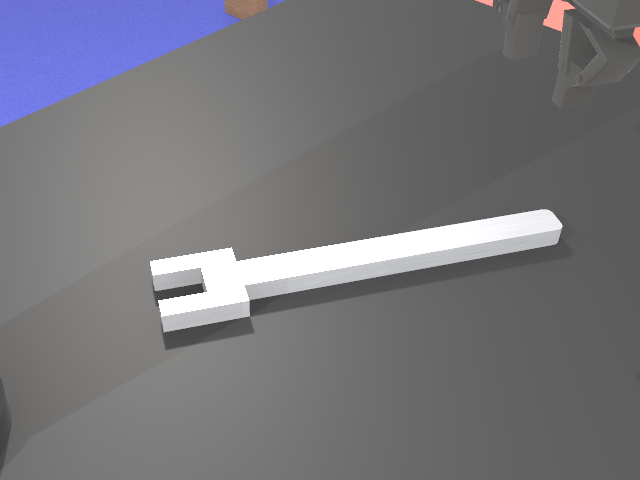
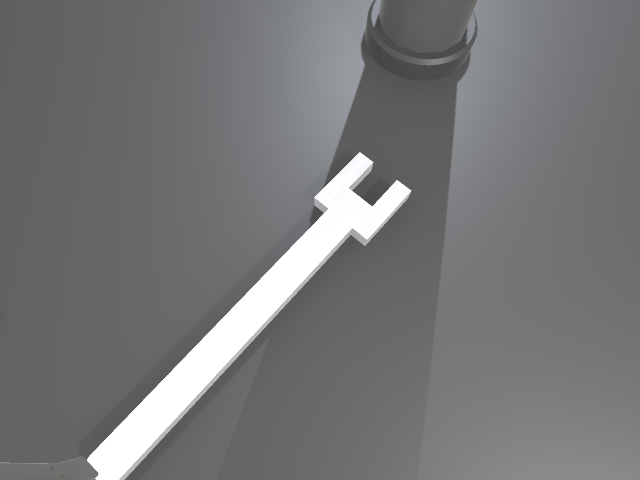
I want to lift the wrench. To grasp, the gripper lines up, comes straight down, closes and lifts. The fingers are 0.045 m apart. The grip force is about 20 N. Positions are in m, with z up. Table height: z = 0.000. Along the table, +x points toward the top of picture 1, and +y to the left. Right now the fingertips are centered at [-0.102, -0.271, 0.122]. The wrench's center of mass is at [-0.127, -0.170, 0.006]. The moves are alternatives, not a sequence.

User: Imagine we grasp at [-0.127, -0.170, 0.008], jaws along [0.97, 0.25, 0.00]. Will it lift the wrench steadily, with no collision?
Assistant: Yes.

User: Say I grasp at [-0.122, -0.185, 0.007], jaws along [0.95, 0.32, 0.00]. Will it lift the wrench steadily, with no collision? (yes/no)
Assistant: yes

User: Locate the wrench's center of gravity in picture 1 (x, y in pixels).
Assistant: [349, 261]

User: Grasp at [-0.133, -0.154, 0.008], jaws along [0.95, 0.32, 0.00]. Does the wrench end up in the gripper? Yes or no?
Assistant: Yes

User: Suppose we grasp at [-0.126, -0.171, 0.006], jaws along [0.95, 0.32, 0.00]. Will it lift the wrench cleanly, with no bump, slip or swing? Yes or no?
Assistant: Yes

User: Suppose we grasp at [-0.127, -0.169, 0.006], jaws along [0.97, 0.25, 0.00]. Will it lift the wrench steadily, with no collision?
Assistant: Yes
